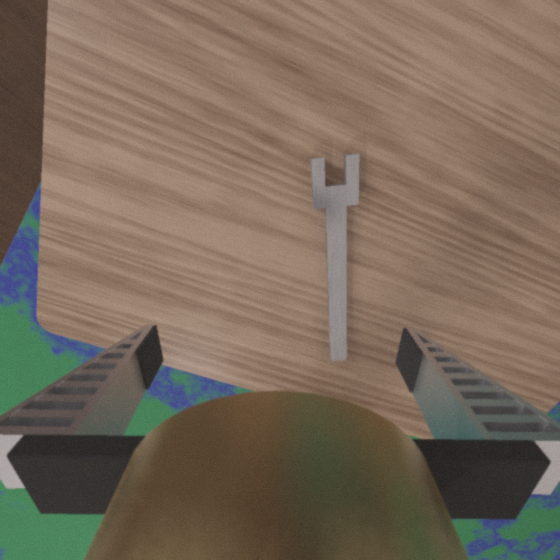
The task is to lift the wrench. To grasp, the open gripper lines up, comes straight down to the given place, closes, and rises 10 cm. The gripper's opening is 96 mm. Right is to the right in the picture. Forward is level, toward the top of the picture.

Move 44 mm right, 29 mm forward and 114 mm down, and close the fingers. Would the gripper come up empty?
No.

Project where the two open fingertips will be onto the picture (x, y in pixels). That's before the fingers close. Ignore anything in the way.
[275, 209] and [412, 210]
